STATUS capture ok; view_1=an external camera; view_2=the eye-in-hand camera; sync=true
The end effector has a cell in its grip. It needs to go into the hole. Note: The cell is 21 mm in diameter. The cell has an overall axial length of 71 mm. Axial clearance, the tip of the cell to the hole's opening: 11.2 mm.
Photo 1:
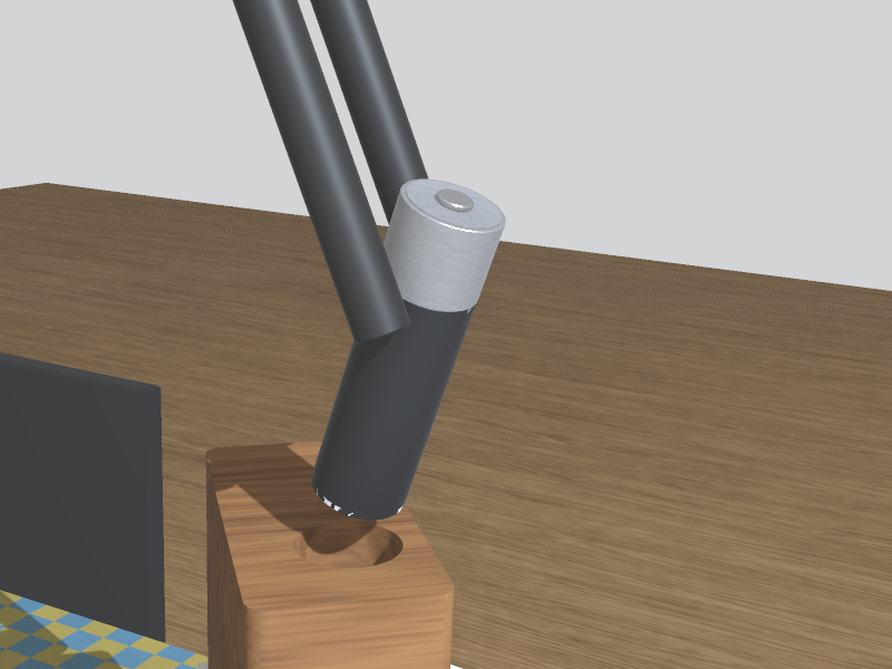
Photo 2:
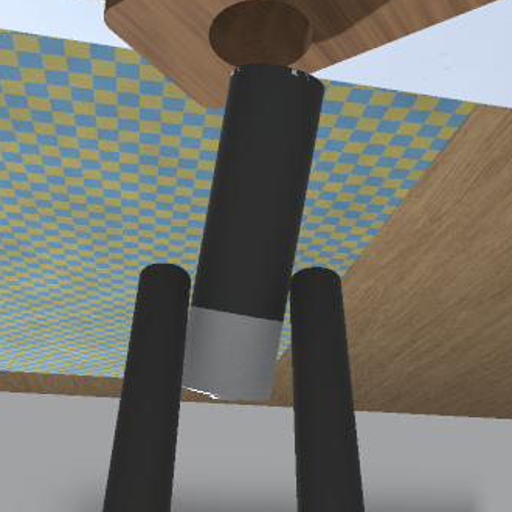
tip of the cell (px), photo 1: [358, 489]
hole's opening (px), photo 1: [348, 544]
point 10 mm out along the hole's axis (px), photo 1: [349, 501]
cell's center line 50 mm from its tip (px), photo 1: [424, 293]
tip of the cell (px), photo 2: [278, 80]
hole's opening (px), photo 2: [260, 37]
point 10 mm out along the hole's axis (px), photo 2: [259, 75]
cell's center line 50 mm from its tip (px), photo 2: [238, 303]
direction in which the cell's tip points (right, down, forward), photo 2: [0.17, -0.98, -0.02]
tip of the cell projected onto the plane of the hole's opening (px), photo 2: [278, 38]
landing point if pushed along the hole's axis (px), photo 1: [357, 537]

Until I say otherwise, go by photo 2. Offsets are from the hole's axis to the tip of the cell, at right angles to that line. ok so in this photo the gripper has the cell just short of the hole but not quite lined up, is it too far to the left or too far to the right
too far to the right

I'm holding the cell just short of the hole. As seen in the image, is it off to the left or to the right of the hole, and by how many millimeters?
To the right, 4.1 mm

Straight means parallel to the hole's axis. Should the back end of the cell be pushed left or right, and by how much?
Right, 9°

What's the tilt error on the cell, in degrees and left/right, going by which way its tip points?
9° right

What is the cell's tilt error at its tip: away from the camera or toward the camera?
The tip is off by 19° toward the camera.

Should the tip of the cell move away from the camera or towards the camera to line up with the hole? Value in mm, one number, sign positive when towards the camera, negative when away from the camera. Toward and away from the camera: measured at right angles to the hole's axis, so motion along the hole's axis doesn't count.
+0.3

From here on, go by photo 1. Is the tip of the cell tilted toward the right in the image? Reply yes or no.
no

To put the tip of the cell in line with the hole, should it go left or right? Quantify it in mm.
left, 1.8 mm

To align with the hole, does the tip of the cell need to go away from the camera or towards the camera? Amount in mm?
towards, 3.7 mm

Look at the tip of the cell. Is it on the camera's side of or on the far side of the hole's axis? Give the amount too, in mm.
far side, 3.7 mm
